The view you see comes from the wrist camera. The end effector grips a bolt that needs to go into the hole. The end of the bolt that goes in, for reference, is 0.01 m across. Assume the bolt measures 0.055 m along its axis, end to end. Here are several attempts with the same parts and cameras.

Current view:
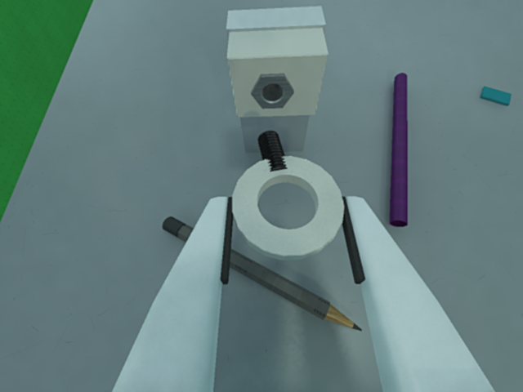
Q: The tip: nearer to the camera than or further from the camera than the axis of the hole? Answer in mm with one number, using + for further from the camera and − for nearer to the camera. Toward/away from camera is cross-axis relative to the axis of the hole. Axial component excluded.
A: 1.3
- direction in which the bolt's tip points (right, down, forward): [-0.20, -0.86, 0.46]

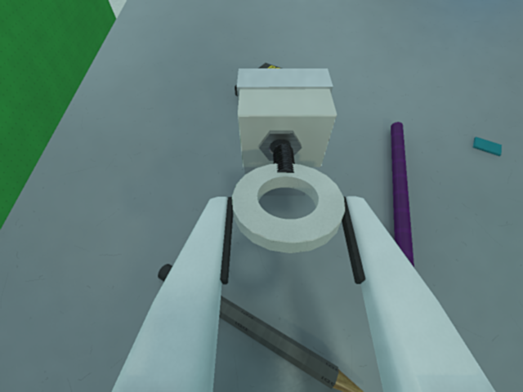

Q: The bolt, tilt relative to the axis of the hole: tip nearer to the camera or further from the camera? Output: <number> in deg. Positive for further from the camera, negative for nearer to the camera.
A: 11

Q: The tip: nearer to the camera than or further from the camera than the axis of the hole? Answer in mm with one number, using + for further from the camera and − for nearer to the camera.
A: -1.6
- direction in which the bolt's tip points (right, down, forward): [0.02, -0.70, 0.72]
